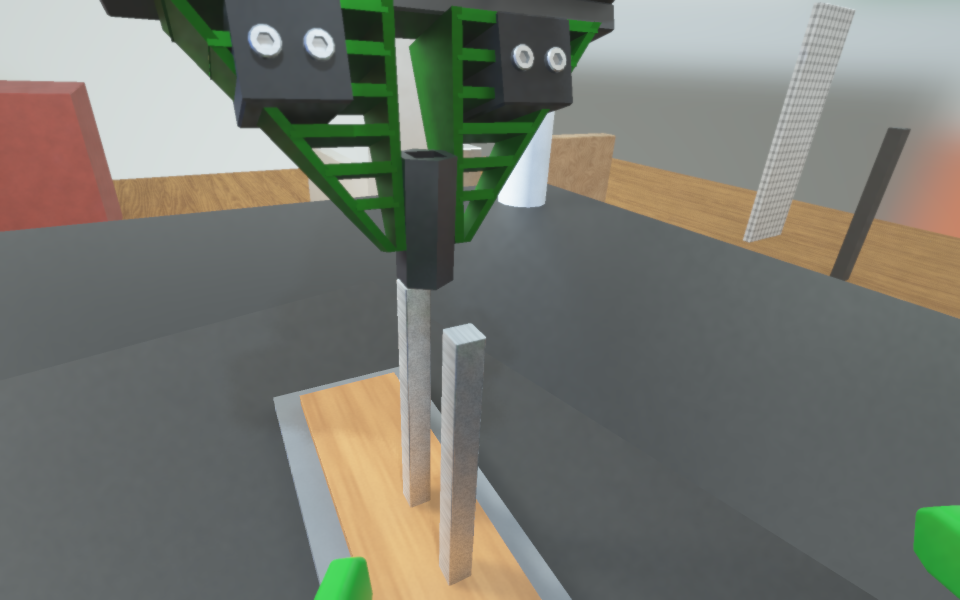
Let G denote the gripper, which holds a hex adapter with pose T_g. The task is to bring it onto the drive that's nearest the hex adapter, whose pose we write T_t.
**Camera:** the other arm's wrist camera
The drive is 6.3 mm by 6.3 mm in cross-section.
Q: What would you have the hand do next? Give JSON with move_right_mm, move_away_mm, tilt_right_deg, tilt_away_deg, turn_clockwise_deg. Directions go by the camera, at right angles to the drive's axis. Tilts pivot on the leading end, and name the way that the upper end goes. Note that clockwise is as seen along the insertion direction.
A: {"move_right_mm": -2.5, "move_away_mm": 3.7, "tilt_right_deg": 0, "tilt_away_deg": 1, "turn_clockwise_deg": 0}

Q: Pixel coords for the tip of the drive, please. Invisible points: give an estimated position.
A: [413, 282]

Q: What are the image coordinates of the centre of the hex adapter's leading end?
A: [424, 279]

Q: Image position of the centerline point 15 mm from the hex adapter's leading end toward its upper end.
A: [425, 214]

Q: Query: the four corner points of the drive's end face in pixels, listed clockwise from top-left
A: [396, 279], [421, 275], [431, 285], [405, 290]

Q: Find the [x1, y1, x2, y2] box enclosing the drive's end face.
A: [396, 275, 431, 290]

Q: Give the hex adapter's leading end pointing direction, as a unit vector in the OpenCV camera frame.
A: [-0.06, 0.89, 0.46]

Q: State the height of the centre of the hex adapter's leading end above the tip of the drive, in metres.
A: 0.0024

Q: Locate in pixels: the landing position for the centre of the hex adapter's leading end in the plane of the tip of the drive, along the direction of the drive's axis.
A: [424, 289]

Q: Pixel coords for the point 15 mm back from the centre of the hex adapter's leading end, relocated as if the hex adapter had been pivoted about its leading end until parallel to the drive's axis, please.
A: [424, 214]

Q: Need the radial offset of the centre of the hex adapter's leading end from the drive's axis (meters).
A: 0.0045
